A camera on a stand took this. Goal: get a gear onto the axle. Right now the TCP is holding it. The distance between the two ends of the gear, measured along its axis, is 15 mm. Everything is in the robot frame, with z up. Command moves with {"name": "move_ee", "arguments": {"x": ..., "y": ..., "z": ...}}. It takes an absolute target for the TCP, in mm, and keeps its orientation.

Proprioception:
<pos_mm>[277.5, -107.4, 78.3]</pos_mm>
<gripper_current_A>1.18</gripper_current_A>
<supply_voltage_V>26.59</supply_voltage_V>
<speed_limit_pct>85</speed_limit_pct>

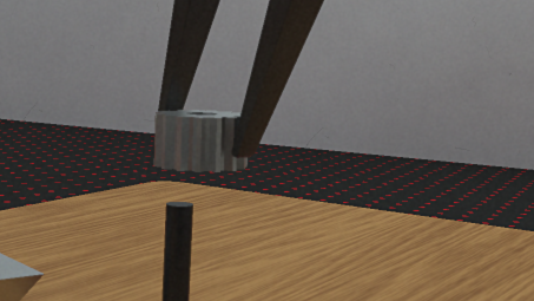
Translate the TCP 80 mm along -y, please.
{"name": "move_ee", "arguments": {"x": 277.5, "y": -187.4, "z": 78.3}}
